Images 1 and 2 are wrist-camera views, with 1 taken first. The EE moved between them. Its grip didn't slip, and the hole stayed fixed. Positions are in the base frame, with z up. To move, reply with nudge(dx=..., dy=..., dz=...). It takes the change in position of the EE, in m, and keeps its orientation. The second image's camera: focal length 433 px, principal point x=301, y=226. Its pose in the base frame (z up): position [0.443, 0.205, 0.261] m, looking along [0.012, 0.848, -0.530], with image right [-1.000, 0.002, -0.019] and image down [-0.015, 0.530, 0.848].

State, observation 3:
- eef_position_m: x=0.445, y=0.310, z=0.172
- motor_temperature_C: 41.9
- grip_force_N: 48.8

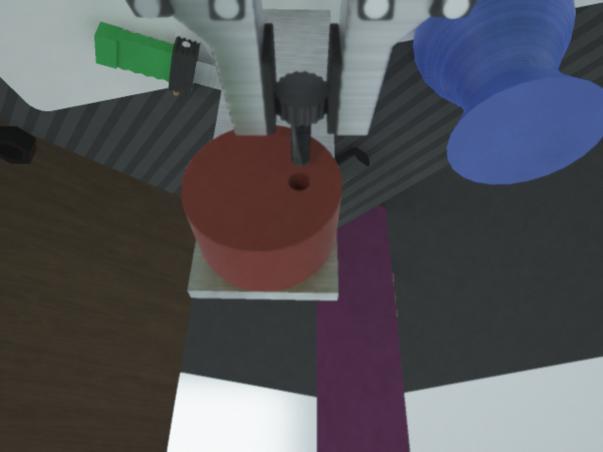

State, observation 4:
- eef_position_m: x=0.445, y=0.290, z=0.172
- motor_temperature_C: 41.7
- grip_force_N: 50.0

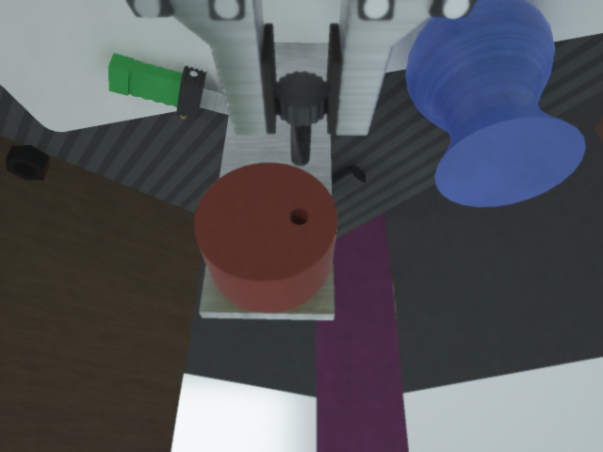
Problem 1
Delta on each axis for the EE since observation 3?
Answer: x=0.000, y=-0.020, z=0.000
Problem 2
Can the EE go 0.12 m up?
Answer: nudge(dx=0.000, dy=0.000, dz=0.120)
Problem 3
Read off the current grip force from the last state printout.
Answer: 50.0 N
